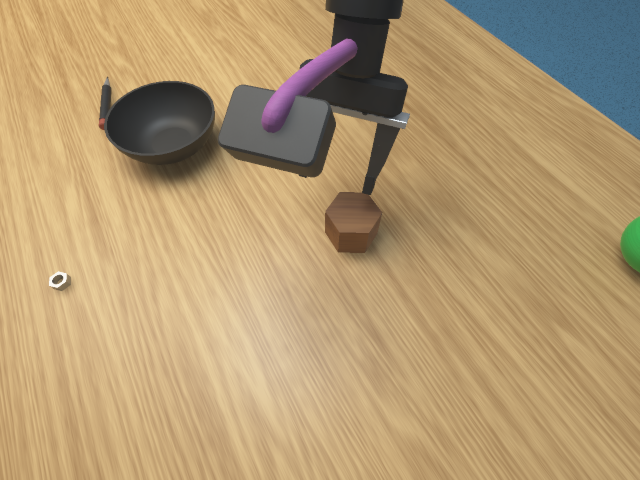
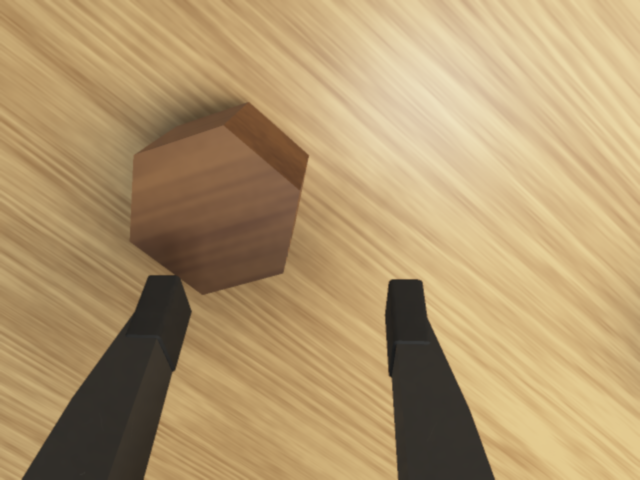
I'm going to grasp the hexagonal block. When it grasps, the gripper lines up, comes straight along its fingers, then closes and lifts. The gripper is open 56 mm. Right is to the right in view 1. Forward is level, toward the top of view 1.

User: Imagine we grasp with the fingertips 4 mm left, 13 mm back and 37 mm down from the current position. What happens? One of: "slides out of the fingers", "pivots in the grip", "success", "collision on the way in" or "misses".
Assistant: collision on the way in
